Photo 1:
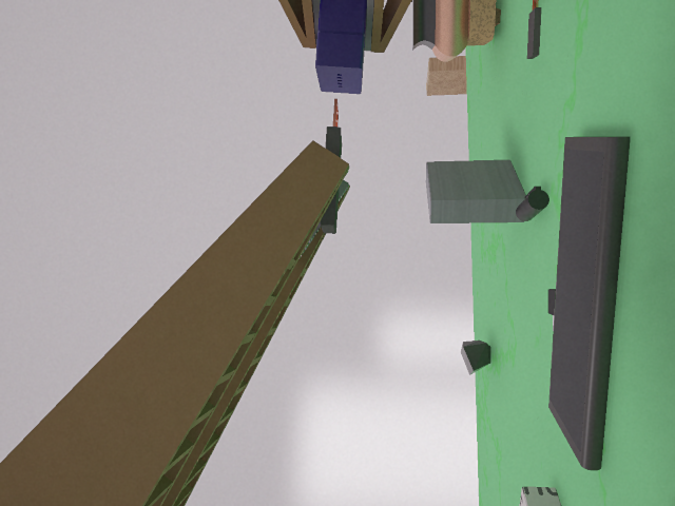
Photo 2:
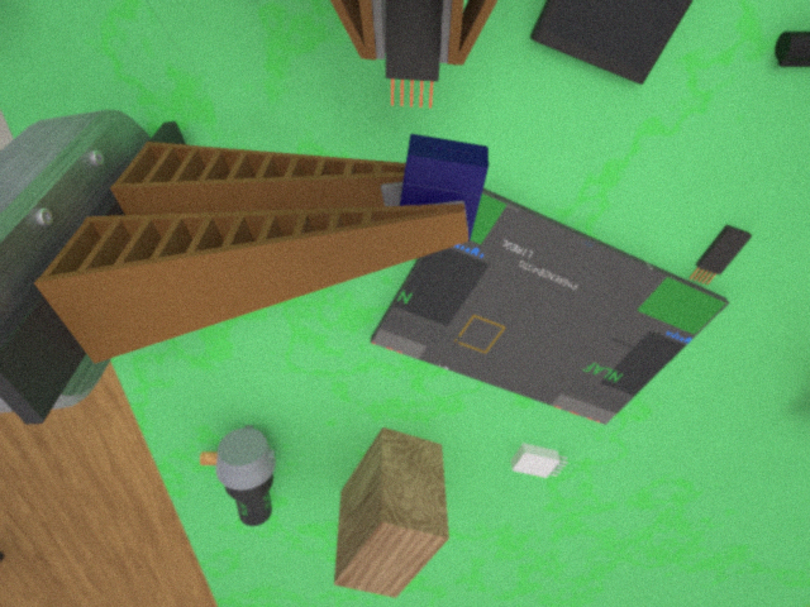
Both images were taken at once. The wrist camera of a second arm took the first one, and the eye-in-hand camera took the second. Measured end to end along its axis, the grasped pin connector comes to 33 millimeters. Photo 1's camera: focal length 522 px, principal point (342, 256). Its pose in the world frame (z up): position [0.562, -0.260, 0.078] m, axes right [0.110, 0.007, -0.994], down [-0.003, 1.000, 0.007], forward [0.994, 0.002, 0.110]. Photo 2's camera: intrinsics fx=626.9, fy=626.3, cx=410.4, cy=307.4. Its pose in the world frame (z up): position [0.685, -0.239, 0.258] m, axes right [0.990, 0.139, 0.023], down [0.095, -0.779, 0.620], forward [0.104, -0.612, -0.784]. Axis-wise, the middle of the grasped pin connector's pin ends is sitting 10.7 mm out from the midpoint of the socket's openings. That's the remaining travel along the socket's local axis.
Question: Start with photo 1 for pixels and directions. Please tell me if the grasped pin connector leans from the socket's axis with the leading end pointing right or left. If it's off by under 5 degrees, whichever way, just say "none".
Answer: none

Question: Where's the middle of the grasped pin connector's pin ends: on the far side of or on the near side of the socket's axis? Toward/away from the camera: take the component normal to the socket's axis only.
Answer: Near side

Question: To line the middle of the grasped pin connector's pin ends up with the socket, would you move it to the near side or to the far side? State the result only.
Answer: Far side

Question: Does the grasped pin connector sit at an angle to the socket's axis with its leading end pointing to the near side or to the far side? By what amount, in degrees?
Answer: Far side, 6 degrees

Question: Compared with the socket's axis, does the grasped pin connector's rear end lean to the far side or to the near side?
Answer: Near side

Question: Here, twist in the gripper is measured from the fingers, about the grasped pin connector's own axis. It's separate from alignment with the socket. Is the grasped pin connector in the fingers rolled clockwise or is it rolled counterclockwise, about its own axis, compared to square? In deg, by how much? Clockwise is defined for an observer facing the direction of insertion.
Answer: 0 degrees
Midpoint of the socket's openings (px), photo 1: (339, 80)
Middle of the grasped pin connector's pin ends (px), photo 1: (336, 106)
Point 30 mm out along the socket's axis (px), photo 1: (331, 186)
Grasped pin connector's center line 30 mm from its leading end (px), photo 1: (329, 220)
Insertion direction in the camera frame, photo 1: [0.08, -1.00, -0.01]
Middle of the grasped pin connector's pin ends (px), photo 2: (411, 106)
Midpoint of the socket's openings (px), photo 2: (448, 150)
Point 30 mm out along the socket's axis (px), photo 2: (470, 41)
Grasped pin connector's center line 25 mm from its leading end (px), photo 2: (415, 6)
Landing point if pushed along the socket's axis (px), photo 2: (405, 142)
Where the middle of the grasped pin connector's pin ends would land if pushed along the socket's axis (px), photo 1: (339, 65)
